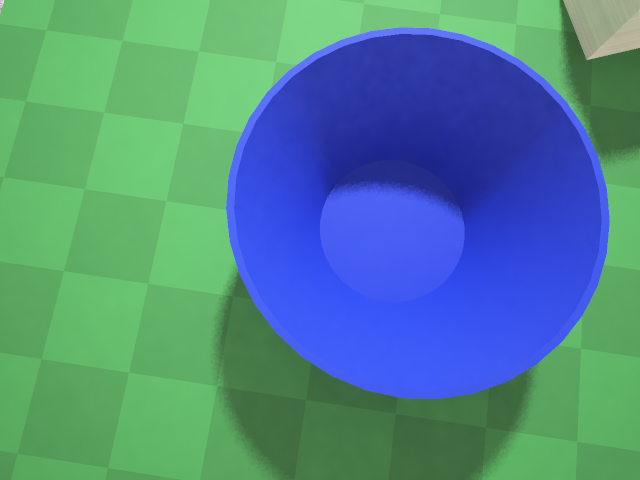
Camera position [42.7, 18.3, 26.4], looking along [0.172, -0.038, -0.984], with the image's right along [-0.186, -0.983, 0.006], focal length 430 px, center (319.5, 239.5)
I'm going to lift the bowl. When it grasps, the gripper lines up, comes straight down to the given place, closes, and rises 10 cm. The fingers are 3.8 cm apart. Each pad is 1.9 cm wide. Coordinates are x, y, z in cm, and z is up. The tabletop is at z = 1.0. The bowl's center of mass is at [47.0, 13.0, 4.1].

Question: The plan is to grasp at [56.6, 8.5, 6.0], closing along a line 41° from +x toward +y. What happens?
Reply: The fingers miss it, and close on air.
